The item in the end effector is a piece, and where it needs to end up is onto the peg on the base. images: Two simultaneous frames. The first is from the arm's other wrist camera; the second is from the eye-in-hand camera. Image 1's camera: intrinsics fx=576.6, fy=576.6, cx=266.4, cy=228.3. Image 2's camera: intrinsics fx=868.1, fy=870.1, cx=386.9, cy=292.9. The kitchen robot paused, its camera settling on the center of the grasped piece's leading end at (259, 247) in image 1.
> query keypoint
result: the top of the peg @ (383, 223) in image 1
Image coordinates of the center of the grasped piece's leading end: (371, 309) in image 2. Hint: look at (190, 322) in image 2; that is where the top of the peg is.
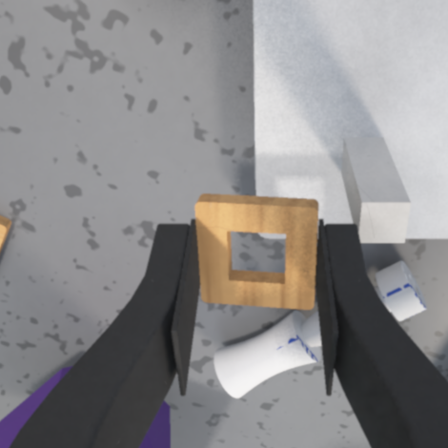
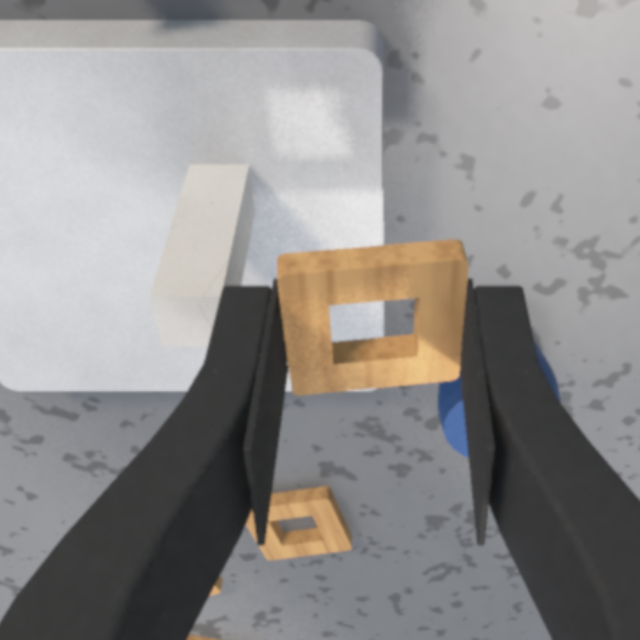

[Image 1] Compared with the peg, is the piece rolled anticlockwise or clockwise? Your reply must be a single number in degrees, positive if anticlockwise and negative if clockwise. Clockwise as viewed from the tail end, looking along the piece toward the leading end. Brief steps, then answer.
Across its leading end, its midline runs from (202, 244) to (316, 251)
Matched to the peg, that would run from (202, 243) to (316, 251)
So it's rolled about 0°
So: 0
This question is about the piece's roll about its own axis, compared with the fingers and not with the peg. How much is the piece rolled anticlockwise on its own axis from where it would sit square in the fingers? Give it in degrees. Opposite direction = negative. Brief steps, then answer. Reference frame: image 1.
Across its leading end, its midline runs from (202, 244) to (316, 251)
Square in the fingers, that would run from (202, 244) to (316, 251)
So it's rolled about 0°
So: 0
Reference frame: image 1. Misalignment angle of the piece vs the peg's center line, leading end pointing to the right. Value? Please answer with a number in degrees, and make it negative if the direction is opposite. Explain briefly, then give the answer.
Leading end at (259, 247)
10 mm back along its center line: (253, 270)
If it were straight, that would be at (258, 273)
The difference has a component of 4.9 px to the left
At about 4.57 px/mm, that's 4.9 / 4.57 = 1.1 mm
Its tail end leans asin(1.1 / 10) = 6° that way, so its leading end points to the right
So: 6
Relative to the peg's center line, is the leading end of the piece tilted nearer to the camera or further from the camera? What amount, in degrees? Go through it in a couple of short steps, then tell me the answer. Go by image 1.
Leading end at (259, 247)
10 mm back along its center line: (253, 270)
If it were straight, that would be at (258, 273)
The difference has a component of 3.2 px nearer to the camera
At about 3.73 px/mm, that's 3.2 / 3.73 = 0.9 mm
Its tail end leans asin(0.9 / 10) = 5° that way, so its leading end points further from the camera
So: further, 5 degrees
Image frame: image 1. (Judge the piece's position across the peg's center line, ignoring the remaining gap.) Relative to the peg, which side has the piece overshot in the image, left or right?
Left
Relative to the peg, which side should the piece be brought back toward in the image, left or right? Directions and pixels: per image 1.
Right
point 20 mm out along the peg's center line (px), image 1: (400, 275)
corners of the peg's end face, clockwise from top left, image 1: (362, 202), (410, 202), (404, 243), (357, 243)
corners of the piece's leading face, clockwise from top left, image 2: (275, 252), (463, 236), (453, 358), (291, 373)
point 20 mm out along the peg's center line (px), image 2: (166, 420)
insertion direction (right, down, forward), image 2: [0.00, -0.67, 0.75]
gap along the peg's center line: 2.5 mm
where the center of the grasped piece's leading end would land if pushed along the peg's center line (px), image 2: (372, 298)
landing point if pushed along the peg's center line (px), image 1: (259, 241)
